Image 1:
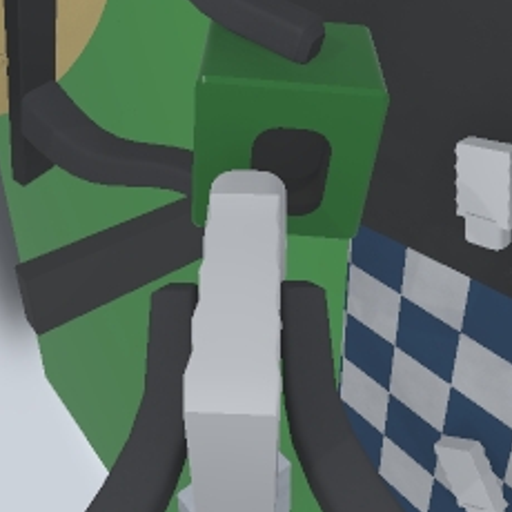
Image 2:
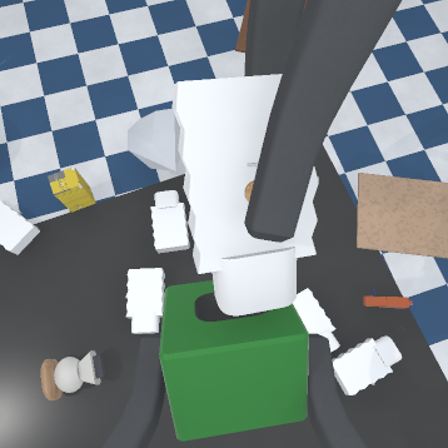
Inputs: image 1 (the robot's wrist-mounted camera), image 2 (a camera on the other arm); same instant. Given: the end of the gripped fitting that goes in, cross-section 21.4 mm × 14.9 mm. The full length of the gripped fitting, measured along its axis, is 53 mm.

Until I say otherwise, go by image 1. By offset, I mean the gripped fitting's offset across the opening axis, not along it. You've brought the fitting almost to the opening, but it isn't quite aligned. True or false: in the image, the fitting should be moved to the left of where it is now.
False
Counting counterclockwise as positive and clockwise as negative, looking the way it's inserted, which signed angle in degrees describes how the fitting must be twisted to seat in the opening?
-5°
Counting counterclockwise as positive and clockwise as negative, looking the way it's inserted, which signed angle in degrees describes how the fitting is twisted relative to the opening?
5°
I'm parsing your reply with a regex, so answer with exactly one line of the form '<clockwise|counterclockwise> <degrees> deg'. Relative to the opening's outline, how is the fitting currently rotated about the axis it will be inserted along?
counterclockwise 5 deg
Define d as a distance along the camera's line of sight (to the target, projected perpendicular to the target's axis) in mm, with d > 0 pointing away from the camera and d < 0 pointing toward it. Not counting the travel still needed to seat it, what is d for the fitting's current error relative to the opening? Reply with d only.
5
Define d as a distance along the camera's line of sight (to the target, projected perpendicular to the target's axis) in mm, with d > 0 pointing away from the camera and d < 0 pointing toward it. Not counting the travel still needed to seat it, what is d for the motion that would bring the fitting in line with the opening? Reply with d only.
-5
